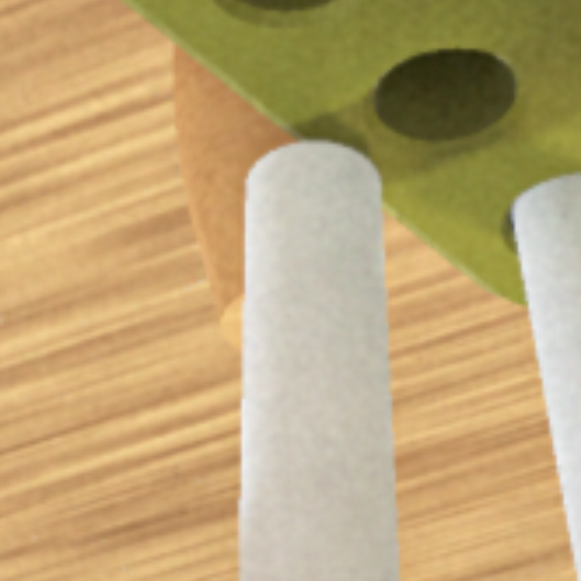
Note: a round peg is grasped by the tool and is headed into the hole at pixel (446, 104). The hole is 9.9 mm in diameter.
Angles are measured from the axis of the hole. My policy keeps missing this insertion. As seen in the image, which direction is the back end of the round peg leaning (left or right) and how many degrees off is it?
Left, 3 degrees

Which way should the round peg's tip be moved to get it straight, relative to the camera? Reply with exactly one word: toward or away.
toward

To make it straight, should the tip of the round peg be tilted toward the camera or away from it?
The tip should be tilted 5° toward the camera.

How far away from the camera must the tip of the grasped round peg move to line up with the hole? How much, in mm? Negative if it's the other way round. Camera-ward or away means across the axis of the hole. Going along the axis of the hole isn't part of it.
-5

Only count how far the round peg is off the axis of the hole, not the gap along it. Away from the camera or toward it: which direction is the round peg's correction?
Toward the camera.

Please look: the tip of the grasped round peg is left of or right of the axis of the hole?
Left

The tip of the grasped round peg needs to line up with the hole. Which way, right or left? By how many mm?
Right, 10 mm
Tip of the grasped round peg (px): (313, 187)
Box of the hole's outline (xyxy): [374, 56, 518, 149]
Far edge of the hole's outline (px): (450, 149)
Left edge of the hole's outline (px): (374, 113)
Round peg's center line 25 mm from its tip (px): (318, 496)
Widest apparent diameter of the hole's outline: 145 px
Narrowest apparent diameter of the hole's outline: 92 px
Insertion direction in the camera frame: [-0.07, -0.74, 0.66]
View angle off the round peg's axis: 48 deg
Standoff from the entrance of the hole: 2 mm
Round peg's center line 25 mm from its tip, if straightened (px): (345, 512)
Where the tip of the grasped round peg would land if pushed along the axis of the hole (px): (311, 163)
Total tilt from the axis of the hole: 6 deg
